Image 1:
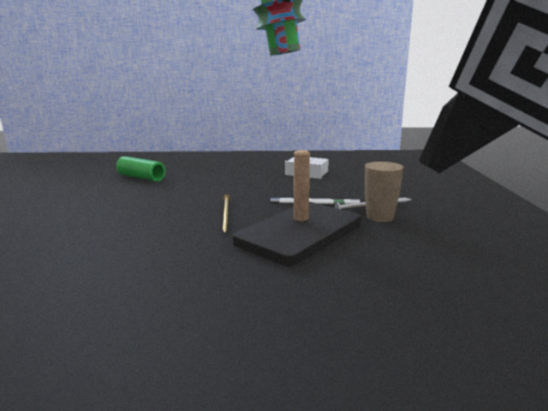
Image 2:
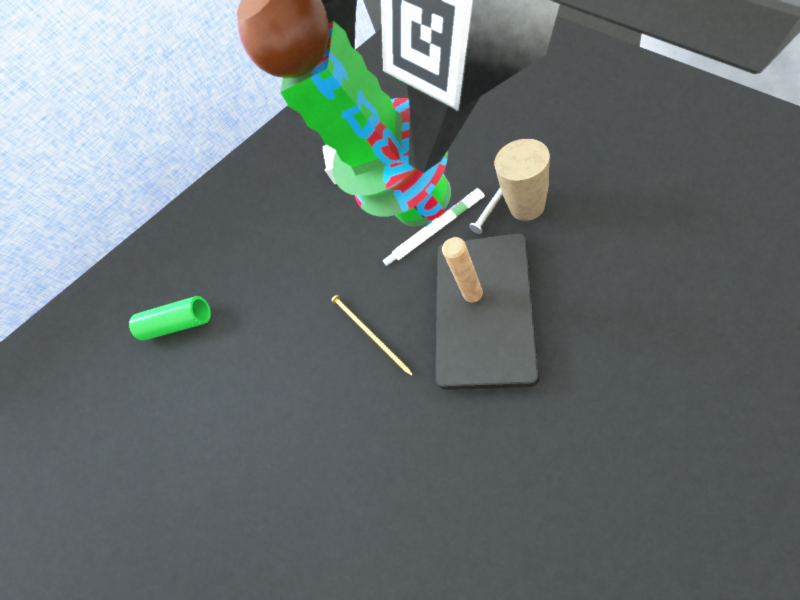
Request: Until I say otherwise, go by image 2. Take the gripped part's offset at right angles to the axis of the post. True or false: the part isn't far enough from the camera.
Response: True

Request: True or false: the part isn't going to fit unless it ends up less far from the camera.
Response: False

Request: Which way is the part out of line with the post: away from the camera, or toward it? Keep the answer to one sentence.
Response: It is out of line toward the camera.

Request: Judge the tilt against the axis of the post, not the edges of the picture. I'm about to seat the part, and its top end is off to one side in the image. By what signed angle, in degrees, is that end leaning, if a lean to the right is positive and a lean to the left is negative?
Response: -10°

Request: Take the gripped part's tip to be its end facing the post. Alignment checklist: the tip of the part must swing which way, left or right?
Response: left
